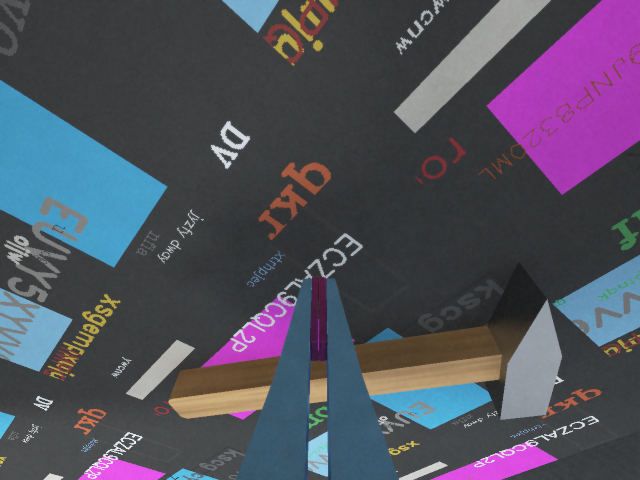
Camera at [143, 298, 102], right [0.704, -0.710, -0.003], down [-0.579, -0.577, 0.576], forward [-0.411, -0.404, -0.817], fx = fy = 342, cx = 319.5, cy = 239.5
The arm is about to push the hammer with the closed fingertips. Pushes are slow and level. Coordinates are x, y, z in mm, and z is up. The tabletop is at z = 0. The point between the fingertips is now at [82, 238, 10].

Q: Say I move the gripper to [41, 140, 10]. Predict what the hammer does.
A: It slides, and turns counterclockwise by about 50° (seen from above).

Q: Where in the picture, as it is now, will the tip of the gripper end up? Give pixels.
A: [396, 422]

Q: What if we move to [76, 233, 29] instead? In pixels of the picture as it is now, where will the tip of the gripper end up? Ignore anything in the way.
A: [316, 340]

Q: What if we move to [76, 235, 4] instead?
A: [314, 287]

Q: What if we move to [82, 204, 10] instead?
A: [378, 330]
